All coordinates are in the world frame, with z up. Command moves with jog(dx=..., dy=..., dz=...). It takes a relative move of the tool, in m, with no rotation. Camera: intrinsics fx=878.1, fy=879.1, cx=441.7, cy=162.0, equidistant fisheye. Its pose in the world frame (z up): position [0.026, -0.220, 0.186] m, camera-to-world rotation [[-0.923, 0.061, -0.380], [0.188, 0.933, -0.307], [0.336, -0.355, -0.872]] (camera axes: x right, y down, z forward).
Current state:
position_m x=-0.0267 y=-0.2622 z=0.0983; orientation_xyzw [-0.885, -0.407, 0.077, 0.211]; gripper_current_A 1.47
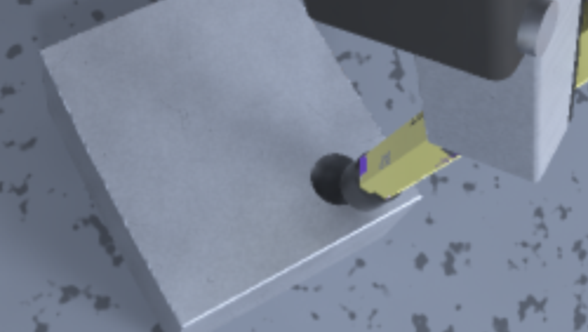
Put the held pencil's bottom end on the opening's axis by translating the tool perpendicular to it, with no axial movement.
jog(dx=0.0038, dy=-0.0032, dz=0.0000)
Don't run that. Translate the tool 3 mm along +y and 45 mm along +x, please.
jog(dx=0.0450, dy=0.0030, dz=0.0000)
